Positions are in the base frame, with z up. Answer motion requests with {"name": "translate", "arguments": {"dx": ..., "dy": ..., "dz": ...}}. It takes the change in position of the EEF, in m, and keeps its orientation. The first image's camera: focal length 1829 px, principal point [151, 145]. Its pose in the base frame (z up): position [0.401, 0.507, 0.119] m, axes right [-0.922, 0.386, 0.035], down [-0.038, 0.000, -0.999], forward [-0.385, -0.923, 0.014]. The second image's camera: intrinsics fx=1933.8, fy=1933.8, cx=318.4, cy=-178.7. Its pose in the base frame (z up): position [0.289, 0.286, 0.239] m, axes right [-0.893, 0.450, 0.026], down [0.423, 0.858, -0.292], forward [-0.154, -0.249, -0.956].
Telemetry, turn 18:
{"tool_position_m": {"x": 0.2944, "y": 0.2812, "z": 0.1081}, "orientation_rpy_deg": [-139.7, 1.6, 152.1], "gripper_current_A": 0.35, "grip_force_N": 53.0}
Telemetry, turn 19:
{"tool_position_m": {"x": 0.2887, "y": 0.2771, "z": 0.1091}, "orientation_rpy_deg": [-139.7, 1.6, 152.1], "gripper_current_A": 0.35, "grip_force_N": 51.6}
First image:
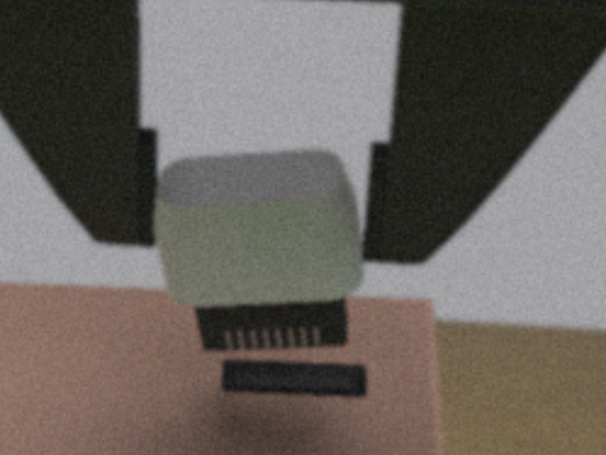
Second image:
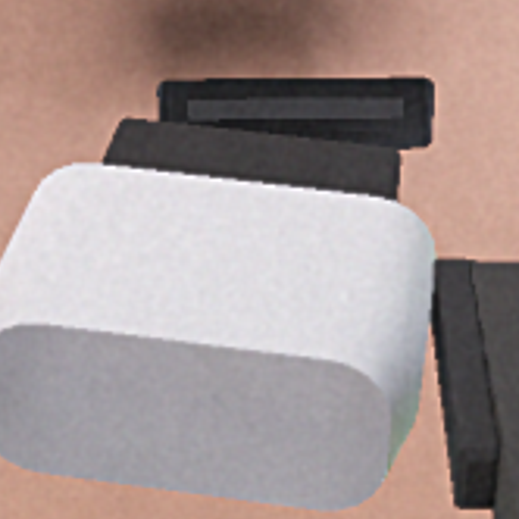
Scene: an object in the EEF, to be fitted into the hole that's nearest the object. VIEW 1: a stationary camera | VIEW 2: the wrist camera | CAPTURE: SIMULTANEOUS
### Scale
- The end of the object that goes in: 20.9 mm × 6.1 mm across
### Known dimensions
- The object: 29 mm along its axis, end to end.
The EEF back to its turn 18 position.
{"name": "translate", "arguments": {"dx": 0.0057, "dy": 0.0041, "dz": -0.0010}}
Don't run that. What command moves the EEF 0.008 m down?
{"name": "translate", "arguments": {"dx": 0.0000, "dy": 0.0000, "dz": -0.0080}}
